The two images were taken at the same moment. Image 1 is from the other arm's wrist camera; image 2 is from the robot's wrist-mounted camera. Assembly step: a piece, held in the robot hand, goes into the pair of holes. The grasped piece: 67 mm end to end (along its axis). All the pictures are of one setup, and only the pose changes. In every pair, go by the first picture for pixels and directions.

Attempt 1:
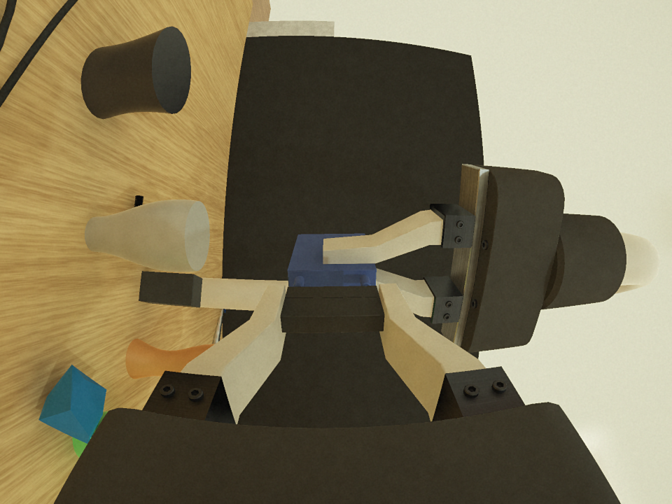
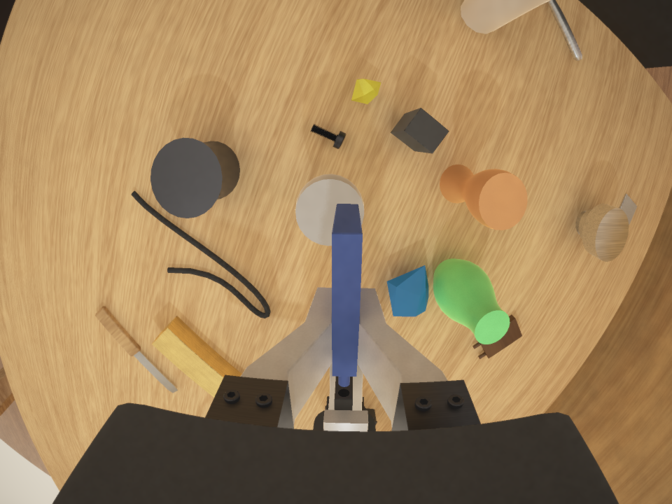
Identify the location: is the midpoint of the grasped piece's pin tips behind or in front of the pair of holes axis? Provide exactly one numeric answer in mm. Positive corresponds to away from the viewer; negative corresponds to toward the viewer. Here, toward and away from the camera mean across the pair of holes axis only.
0.0
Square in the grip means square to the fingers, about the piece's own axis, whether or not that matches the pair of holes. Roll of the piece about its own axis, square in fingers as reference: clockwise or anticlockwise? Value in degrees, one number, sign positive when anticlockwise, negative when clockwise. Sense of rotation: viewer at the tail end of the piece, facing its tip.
0
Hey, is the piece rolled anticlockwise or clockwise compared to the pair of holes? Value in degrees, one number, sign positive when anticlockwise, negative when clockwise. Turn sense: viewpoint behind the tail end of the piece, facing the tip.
0
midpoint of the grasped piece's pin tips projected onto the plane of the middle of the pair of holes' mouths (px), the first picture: [332, 293]

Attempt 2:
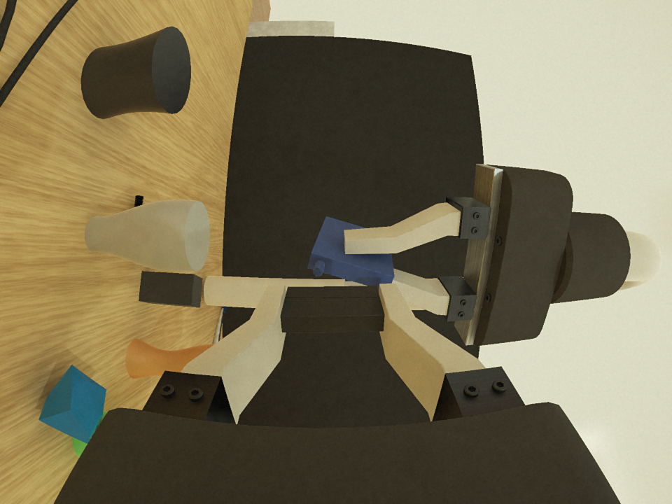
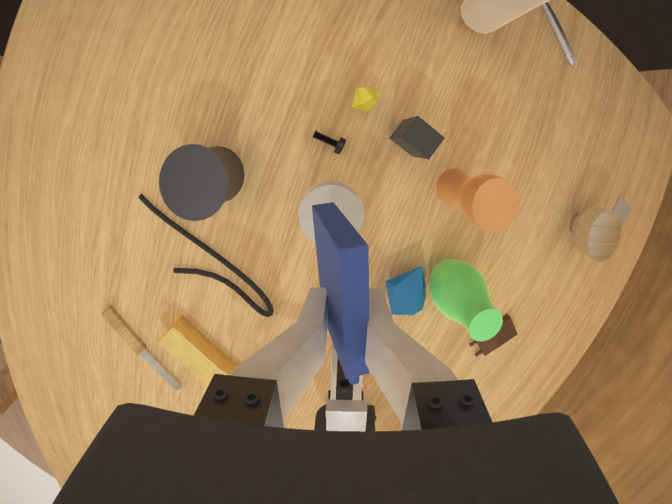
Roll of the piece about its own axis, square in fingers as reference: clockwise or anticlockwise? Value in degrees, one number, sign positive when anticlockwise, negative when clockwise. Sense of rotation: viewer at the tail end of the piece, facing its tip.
16
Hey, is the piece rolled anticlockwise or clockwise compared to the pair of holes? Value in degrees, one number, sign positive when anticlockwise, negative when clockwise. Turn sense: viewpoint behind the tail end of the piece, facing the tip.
16
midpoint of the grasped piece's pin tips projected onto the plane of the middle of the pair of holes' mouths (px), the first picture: [350, 292]

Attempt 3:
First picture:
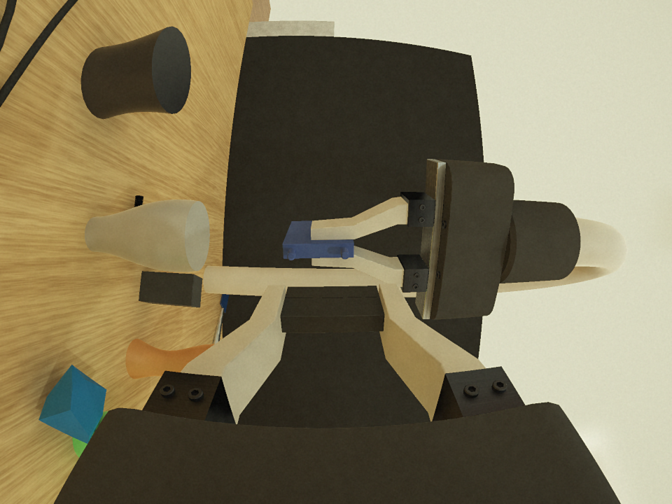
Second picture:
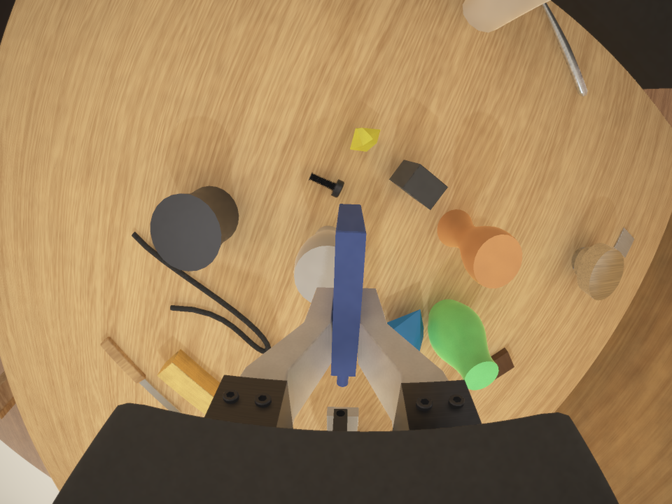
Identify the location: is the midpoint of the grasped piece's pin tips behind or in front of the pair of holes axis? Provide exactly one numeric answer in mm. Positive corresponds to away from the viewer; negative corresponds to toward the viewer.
1.1
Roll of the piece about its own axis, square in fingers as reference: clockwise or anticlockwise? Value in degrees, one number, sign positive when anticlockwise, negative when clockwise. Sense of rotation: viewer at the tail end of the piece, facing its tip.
0
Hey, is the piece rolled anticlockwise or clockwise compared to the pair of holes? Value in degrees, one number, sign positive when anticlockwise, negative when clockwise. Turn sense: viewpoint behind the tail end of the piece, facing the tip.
0
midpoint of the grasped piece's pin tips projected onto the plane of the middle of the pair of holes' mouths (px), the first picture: [314, 295]

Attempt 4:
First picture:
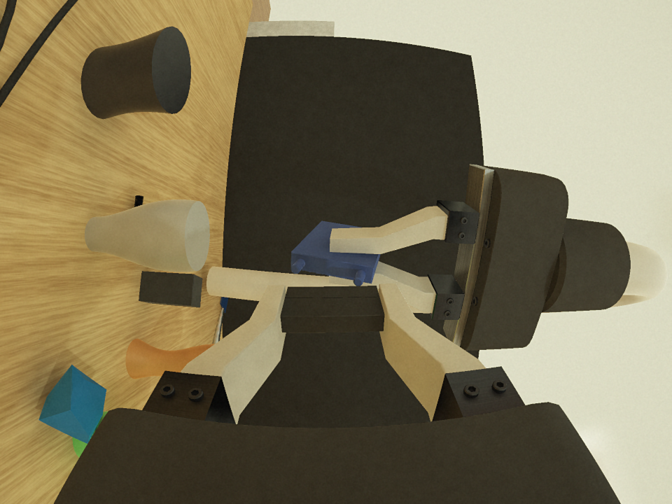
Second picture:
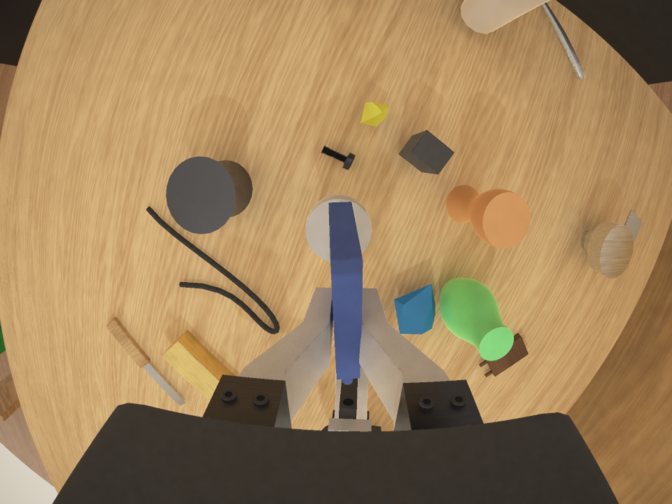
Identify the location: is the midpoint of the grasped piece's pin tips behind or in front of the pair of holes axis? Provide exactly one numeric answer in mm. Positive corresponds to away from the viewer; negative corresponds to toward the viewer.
-2.3
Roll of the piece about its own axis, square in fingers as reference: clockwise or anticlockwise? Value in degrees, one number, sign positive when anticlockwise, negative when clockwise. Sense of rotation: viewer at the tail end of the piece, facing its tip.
4
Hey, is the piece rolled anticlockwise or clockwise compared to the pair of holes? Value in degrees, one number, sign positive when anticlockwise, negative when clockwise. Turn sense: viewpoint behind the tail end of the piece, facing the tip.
6
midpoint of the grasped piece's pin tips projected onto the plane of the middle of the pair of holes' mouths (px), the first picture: [325, 289]
